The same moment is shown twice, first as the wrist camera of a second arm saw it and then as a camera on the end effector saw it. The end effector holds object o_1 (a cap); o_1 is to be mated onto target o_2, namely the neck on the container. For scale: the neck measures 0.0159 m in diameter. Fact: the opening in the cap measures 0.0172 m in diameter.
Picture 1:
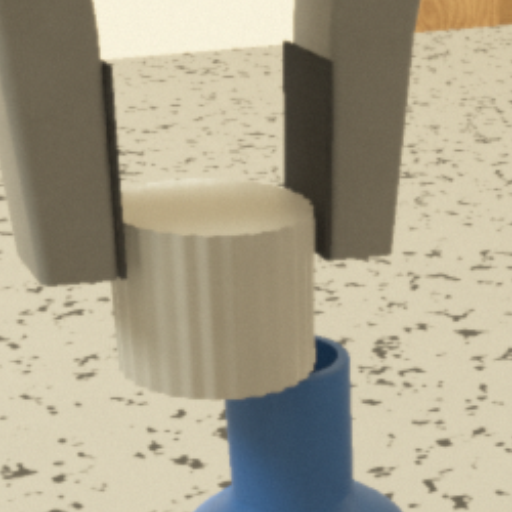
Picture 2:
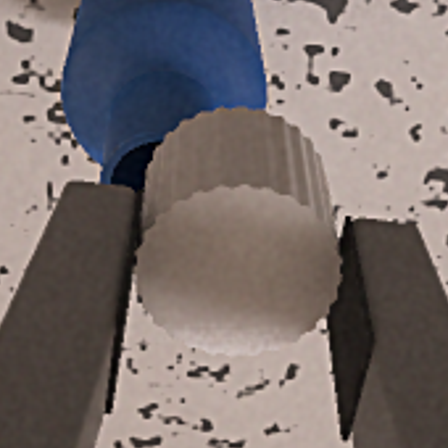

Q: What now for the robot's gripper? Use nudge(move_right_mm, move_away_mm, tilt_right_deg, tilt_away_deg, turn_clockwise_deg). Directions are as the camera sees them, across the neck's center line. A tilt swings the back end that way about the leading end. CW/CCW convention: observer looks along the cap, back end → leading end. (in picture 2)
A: nudge(-9.5, 0.4, 2, 0, 0)
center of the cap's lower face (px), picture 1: (217,361)
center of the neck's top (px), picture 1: (285,355)
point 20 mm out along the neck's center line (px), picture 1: (276,193)
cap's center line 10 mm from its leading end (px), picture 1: (213,279)
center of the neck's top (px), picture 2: (161,185)
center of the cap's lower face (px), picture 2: (236,187)
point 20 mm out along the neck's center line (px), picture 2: (158,280)
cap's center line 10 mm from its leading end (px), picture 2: (237,231)
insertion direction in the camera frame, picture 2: [-0.05, -0.45, 0.89]
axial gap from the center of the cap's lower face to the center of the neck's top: 2 mm
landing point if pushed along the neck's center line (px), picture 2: (235,180)
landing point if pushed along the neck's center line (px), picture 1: (218,373)
